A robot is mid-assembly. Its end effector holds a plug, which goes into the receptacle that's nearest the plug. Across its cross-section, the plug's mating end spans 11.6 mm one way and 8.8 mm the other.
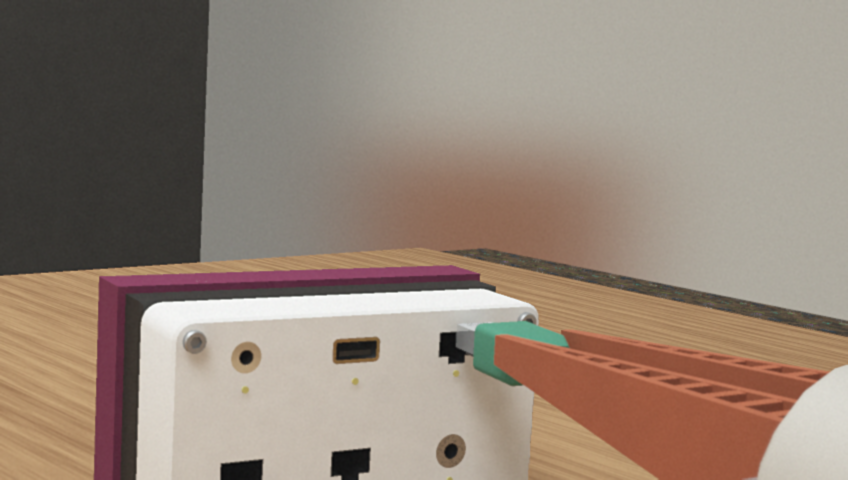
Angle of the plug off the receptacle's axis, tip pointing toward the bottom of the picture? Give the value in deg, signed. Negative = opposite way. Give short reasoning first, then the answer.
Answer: Tip at (474, 334)
10 mm back along its center line: (491, 341)
If it were straight, that would be at (493, 341)
The difference has a component of 0.7 px toward the bottom of the picture
At about 3.6 px/mm, that's 0.7 / 3.6 = 0.2 mm
Its back end leans asin(0.2 / 10) = 1° that way, so its tip points toward the top of the picture
Answer: -1
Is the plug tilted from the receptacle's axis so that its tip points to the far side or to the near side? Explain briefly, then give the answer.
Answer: Tip at (474, 334)
10 mm back along its center line: (491, 341)
If it were straight, that would be at (493, 341)
The difference has a component of 1.5 px to the near side
At about 2.94 px/mm, that's 1.5 / 2.94 = 0.5 mm
Its back end leans asin(0.5 / 10) = 3° that way, so its tip points to the far side
Answer: far side
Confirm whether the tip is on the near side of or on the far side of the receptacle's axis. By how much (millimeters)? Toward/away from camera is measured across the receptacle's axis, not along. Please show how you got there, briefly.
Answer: Tip at (474, 334), receptacle at (457, 343)
Gap along the axis ≈ 2.9 mm
Pushed straight in, it lands at (468, 332)
Its miss has a component of 6.3 px to the far side
Scale that way ≈ 2.9 px/mm
Offset = 6.3 / 2.9 = 2.2 mm
Answer: far side, 2.2 mm
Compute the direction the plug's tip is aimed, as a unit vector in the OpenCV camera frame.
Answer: [-0.45, -0.14, 0.88]
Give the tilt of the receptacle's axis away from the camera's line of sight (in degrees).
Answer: 34 degrees
